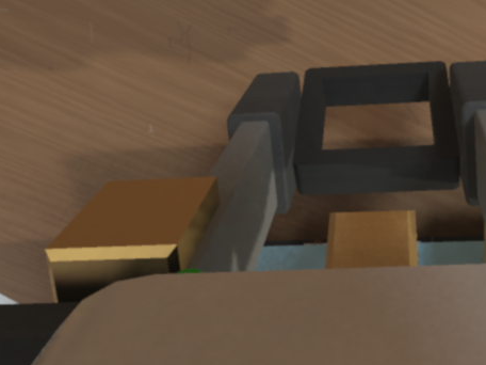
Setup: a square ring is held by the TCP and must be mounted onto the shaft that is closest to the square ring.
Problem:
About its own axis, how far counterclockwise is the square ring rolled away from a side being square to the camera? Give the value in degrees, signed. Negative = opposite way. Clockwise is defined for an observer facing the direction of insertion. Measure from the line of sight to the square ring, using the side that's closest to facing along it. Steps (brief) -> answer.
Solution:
Across its leading end, its midline runs from (303, 142) to (452, 135)
Square to the camera, that would run from (303, 144) to (452, 132)
So it's rolled about 3° clockwise
Final answer: -3
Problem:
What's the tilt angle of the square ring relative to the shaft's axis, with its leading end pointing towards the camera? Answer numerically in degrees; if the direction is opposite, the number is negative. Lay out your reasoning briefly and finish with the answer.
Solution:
Leading end at (377, 138)
10 mm back along its center line: (374, 104)
If it were straight, that would be at (374, 104)
The difference has a component of 0.3 px closer to the camera
At about 2.8 px/mm, that's 0.3 / 2.8 = 0.1 mm
Its rear end leans asin(0.1 / 10) = 1° that way, so its leading end points farther from the camera
Final answer: -1
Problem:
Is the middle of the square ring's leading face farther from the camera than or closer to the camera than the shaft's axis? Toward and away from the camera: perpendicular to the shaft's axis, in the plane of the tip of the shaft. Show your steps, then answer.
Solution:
Leading end at (377, 138), shaft at (371, 239)
Gap along the axis ≈ 34.5 mm
Pushed straight on, it lands at (387, 243)
Its miss has a component of 5.2 px closer to the camera
Scale that way ≈ 3.09 px/mm
Offset = 5.2 / 3.09 = 1.7 mm
Final answer: closer
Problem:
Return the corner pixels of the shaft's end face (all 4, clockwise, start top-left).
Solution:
(336, 212), (407, 210), (409, 269), (331, 271)
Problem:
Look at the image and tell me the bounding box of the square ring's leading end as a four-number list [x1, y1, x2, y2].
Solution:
[297, 89, 460, 196]
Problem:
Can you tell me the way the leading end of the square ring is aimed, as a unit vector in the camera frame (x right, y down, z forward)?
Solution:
[0.10, 0.85, 0.53]
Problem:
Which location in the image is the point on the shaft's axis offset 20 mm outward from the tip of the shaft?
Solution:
(364, 182)
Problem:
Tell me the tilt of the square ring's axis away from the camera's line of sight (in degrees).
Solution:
49°
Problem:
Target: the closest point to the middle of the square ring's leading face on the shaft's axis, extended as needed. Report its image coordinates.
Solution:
(359, 135)
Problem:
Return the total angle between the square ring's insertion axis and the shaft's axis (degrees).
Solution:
1°
